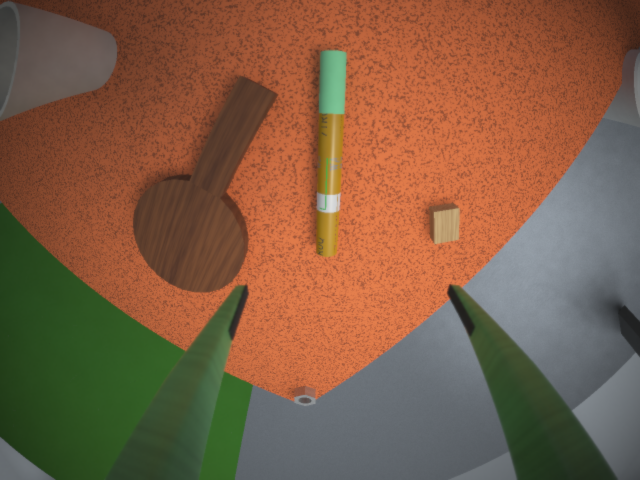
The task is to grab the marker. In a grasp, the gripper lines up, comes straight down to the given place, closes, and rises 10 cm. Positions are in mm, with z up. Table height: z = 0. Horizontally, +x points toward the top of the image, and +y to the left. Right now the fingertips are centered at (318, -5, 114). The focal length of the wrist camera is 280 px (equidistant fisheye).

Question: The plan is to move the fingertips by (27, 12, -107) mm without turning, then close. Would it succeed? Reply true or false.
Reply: true

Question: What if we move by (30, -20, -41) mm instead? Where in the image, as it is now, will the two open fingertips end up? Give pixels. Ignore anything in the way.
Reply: (308, 175) and (464, 182)

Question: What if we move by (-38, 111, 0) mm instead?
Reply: (84, 327) and (185, 348)

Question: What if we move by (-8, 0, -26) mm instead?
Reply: (263, 268) and (424, 268)
